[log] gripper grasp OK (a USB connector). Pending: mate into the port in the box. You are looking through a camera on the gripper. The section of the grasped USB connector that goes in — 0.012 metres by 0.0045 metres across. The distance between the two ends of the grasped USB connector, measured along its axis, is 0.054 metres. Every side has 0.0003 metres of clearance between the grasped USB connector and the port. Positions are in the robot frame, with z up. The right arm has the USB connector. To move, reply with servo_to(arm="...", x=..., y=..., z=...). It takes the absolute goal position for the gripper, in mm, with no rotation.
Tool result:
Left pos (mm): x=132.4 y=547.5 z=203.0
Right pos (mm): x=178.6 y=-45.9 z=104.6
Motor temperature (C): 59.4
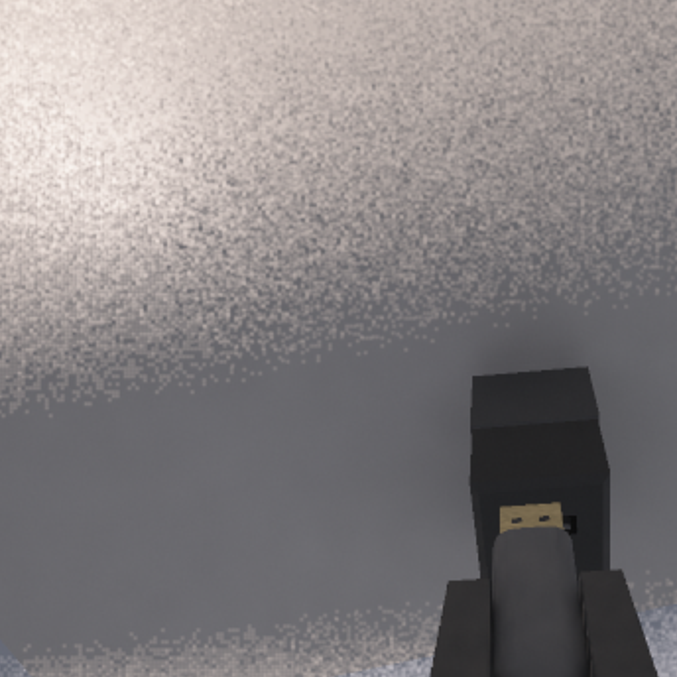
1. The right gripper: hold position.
servo_to(arm="right", x=178.6, y=-45.9, z=104.6)
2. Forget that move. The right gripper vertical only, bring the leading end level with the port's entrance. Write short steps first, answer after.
Now at x=178.6 y=-45.9 z=104.6
Move by x=0.0 y=0.0 z=-14.0
x: 178.6 + 0.0 = 178.6
y: -45.9 + 0.0 = -45.9
z: 104.6 - 14.0 = 90.6
Answer: servo_to(arm="right", x=178.6, y=-45.9, z=90.6)
